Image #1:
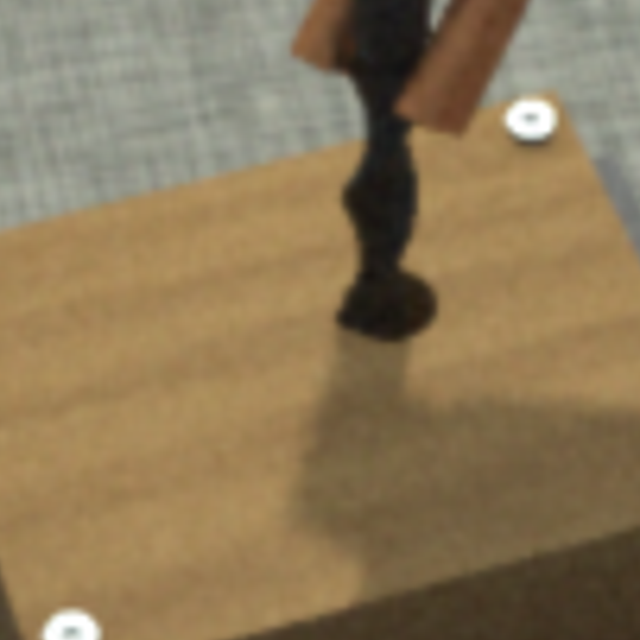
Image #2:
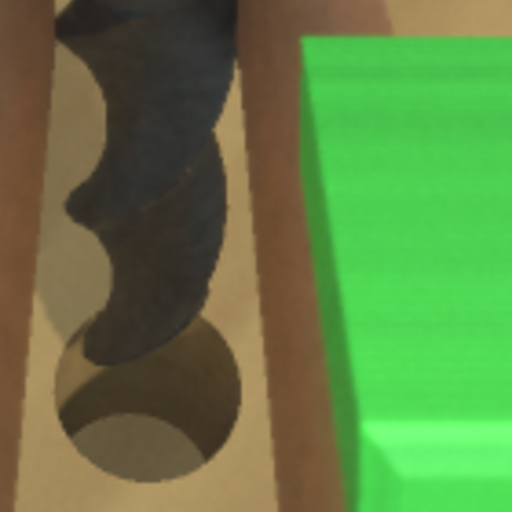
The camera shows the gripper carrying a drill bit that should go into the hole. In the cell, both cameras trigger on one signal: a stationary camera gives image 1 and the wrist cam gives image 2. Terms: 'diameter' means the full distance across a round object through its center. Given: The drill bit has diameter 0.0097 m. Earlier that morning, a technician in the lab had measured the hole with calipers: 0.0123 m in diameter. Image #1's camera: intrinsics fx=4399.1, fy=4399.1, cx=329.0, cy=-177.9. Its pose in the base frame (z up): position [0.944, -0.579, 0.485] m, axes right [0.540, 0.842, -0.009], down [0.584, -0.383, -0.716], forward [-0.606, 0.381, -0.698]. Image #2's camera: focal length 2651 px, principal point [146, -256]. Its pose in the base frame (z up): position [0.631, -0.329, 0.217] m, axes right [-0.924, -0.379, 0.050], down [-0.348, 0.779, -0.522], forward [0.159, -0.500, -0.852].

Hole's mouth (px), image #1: [389, 304]
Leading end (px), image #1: [371, 320]
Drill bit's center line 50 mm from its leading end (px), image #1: [387, 62]
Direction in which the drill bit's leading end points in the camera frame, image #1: [-0.03, 0.70, 0.72]
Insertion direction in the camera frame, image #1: [0.01, 0.72, 0.70]
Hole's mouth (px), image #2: [147, 388]
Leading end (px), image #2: [145, 317]
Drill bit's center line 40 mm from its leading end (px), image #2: [145, 60]
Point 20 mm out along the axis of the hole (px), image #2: [165, 281]
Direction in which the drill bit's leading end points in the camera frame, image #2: [0.00, 0.52, 0.85]
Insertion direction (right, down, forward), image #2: [-0.05, 0.52, 0.85]
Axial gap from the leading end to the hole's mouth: 1.3 mm
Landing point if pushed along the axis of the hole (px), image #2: [144, 324]
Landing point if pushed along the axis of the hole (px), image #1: [371, 327]
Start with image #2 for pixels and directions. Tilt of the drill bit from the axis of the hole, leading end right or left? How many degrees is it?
Right, 3 deg
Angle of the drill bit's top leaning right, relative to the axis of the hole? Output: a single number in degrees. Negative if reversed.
-3
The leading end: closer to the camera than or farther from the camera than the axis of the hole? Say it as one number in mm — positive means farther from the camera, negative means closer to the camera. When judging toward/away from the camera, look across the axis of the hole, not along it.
+4.3
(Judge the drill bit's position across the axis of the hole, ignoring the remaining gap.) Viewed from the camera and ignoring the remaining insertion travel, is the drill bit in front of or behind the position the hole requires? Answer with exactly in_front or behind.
behind
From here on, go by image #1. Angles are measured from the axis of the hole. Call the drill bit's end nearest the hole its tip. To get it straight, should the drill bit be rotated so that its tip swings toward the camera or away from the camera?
Toward the camera
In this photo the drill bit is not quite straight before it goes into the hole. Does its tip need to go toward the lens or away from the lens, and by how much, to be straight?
Toward the lens, 2°
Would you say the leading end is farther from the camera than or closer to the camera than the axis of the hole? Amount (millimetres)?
Closer, 3.7 mm
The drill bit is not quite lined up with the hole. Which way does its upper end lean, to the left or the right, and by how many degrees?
To the right, 2°
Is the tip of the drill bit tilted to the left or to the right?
The tip is tilted to the left.
